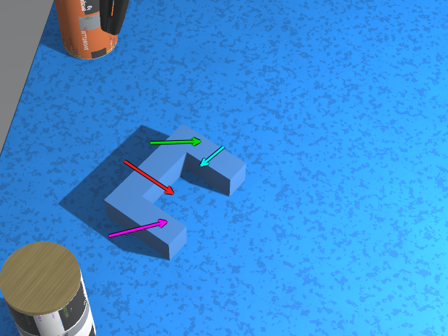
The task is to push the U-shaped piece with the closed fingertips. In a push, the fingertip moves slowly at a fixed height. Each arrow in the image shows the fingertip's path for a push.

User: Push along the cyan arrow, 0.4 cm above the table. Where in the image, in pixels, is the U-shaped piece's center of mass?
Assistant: [170, 185]

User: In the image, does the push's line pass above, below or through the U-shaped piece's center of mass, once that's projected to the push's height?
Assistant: Through it

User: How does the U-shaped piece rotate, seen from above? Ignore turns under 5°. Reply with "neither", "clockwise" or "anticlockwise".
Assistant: neither
